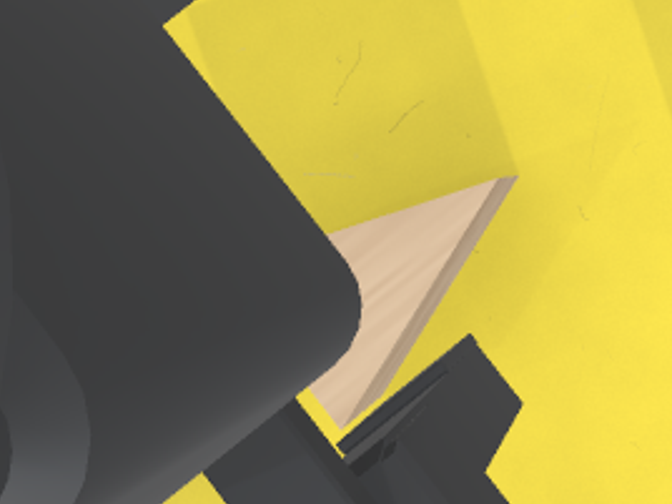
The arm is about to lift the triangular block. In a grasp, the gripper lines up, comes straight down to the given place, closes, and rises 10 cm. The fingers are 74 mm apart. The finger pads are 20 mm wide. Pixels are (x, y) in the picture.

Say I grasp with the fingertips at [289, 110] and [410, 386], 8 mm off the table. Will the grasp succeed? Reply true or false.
true
